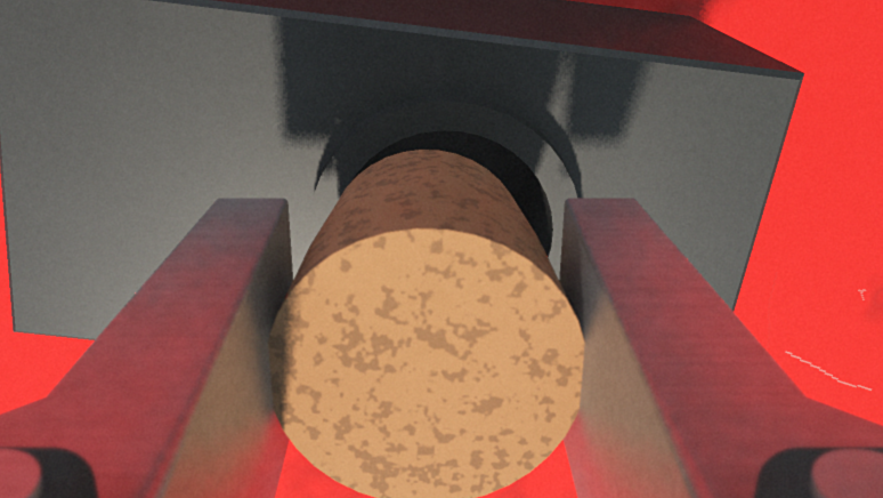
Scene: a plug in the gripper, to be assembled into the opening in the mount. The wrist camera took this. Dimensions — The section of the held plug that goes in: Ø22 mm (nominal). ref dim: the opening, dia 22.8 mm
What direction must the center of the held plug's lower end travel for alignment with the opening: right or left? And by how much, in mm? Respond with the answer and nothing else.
right, 1.9 mm
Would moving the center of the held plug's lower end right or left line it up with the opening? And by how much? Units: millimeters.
right, 1.9 mm
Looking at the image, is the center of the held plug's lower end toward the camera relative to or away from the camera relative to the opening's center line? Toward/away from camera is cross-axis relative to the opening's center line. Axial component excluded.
toward
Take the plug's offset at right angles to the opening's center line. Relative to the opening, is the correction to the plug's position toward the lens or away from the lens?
Away from the lens
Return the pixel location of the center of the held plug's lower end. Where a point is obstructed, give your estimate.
(426, 243)
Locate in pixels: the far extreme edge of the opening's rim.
(446, 329)
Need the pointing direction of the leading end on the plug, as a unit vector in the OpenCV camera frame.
[0.00, -0.38, 0.93]
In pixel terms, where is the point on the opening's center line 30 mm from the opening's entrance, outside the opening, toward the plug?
(452, 400)
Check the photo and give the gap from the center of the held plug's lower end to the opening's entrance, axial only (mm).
4.5 mm
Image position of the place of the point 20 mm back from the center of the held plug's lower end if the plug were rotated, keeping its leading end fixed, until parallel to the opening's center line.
(425, 347)
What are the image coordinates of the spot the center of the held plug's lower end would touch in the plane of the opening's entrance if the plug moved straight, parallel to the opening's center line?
(426, 225)
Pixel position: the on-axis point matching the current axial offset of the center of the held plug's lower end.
(445, 252)
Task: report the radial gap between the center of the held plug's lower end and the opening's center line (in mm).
2.2 mm
